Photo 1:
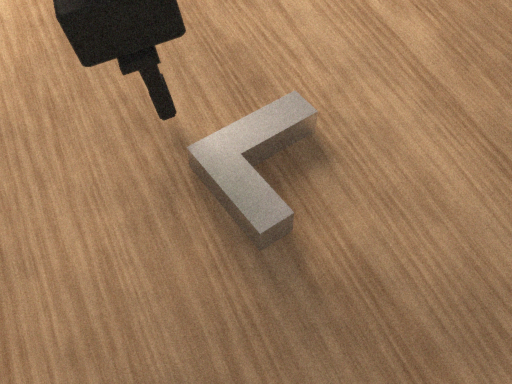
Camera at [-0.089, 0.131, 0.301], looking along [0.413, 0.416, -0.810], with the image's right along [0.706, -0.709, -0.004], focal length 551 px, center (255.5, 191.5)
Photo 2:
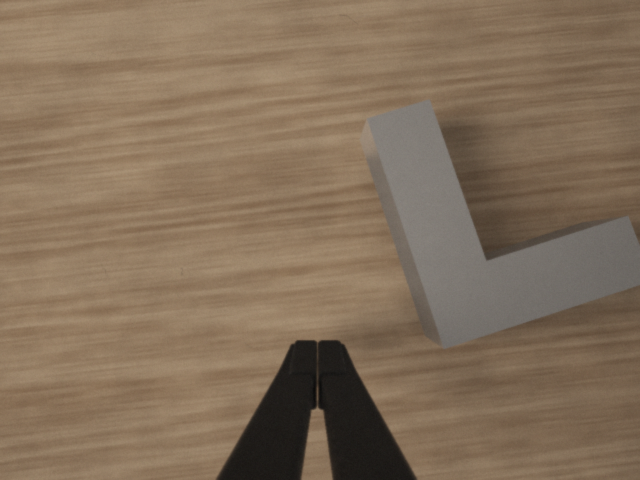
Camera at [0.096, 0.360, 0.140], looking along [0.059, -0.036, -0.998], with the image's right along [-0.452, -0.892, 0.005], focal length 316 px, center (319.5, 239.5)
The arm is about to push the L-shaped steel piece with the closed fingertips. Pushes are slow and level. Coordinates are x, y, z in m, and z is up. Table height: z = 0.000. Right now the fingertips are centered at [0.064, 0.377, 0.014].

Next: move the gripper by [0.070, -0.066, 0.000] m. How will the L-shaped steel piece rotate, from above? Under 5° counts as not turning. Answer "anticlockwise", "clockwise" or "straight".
clockwise
